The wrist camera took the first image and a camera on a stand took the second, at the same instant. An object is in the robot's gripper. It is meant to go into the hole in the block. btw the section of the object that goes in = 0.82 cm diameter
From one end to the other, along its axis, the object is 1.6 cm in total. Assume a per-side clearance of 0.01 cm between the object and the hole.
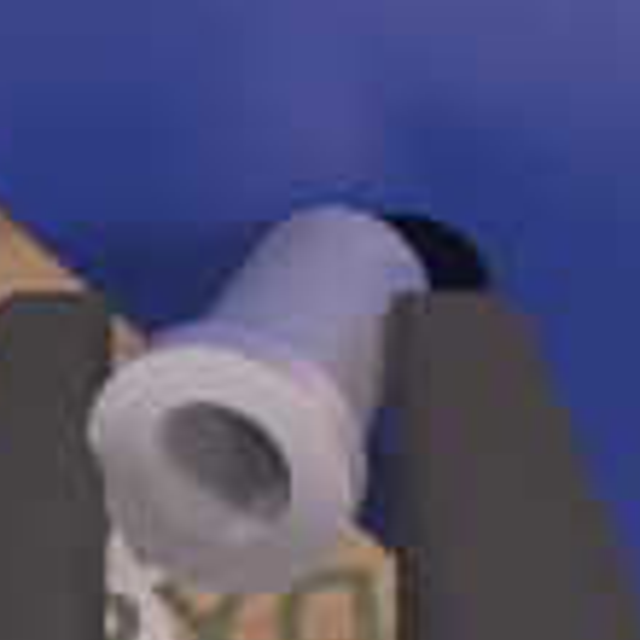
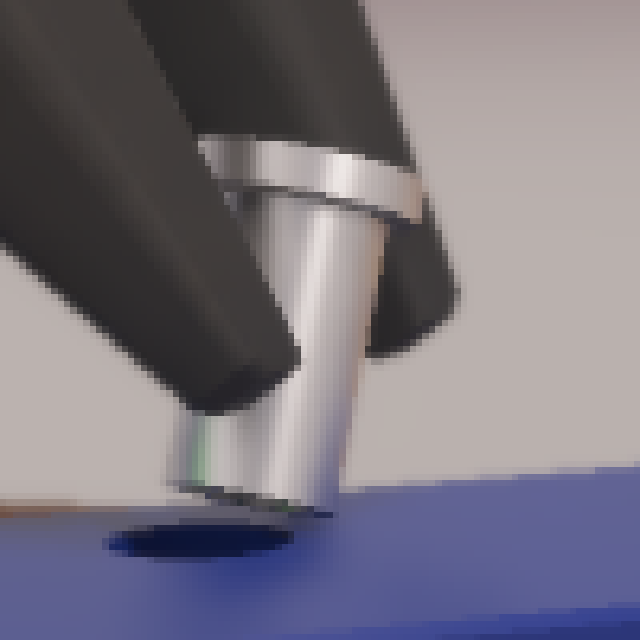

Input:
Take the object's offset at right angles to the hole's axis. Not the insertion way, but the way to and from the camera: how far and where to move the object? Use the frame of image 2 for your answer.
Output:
1.5 mm closer to the camera
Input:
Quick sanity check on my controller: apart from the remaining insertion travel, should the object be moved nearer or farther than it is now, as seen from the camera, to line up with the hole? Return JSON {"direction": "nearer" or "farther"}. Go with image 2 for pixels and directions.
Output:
{"direction": "nearer"}
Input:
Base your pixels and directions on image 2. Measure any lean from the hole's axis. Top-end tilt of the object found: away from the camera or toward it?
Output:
The top end is tilted 15° away from the camera.
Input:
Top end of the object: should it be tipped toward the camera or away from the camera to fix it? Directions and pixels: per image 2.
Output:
toward
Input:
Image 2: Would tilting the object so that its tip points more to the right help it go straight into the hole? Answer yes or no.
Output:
yes
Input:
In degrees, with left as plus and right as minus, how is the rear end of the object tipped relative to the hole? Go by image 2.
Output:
-13°
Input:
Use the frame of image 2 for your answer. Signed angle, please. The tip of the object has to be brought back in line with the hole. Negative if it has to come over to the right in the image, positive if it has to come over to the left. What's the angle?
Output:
-13°
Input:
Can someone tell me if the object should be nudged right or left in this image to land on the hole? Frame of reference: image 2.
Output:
It should be nudged left.
